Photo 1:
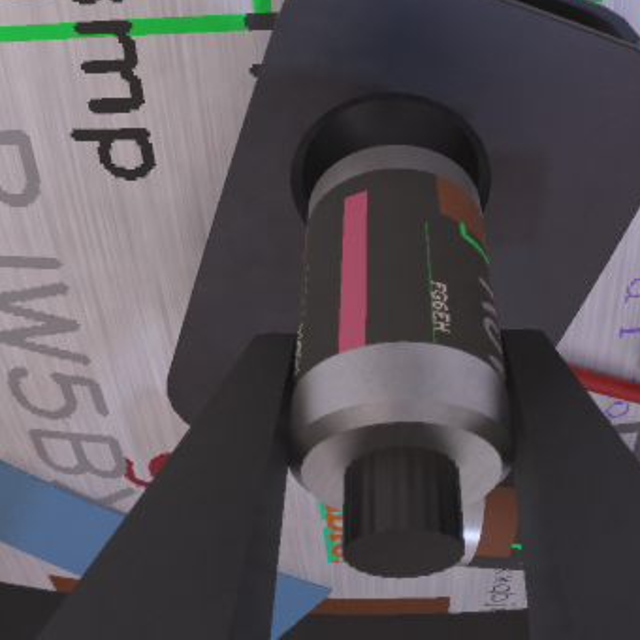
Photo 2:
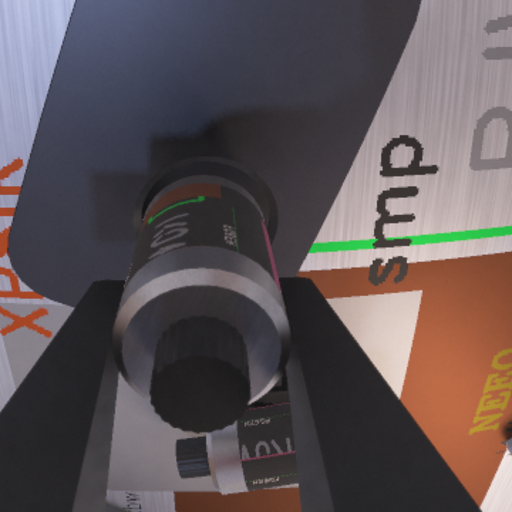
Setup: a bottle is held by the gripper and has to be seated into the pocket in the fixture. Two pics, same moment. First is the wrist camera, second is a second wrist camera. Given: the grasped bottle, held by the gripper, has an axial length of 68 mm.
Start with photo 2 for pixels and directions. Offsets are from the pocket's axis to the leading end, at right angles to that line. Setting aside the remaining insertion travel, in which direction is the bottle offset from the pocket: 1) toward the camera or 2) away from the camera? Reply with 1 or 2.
1
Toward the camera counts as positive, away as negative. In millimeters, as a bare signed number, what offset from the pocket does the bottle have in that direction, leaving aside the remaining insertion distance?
1
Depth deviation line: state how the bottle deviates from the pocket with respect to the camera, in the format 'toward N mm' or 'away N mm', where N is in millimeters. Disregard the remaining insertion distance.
toward 1 mm
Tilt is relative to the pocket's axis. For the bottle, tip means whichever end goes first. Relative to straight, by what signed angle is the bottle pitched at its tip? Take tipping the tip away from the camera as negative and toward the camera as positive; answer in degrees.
-8°
